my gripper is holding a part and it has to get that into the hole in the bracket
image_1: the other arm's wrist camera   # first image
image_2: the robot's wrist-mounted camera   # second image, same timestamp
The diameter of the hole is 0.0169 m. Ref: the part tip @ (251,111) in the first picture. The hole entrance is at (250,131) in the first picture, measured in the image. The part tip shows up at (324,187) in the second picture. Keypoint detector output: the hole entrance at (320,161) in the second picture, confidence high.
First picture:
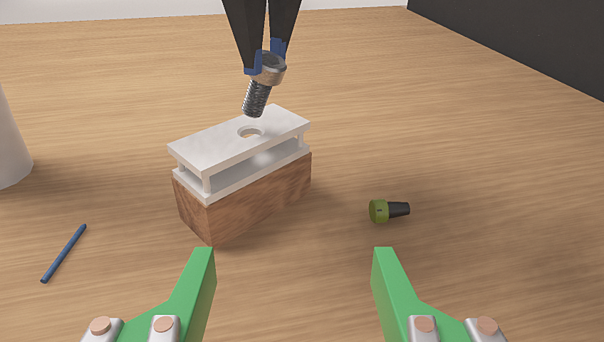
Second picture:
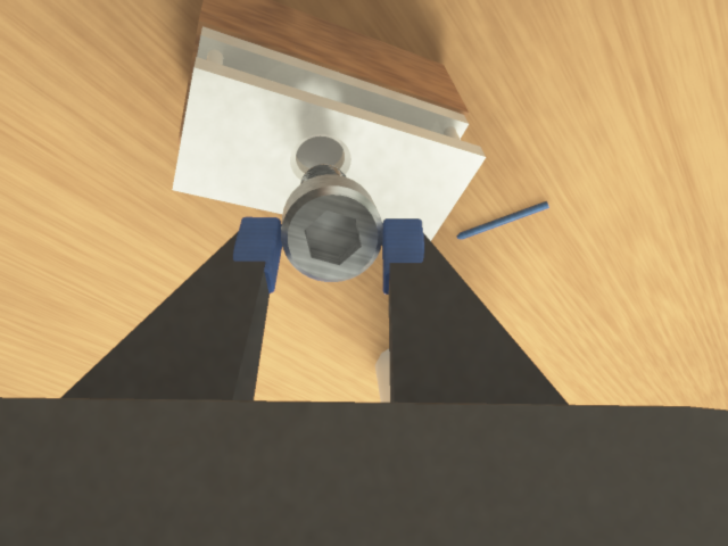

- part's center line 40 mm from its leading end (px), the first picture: (268,64)
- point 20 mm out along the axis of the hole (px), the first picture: (249,107)
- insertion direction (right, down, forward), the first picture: [-0.01, 0.82, 0.58]
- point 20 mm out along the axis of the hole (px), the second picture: (325,197)
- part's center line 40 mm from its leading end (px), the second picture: (332,232)
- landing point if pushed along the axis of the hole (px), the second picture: (320,157)
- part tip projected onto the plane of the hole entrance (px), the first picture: (252,131)
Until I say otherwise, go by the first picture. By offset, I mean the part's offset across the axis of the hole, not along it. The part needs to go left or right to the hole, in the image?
Left
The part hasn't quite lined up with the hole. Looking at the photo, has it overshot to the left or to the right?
It has overshot to the right.
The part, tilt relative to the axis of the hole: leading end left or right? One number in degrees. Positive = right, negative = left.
-19
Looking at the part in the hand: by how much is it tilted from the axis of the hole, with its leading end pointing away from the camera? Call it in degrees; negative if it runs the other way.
+11
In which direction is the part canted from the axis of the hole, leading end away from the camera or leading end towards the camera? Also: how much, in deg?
away, 11°
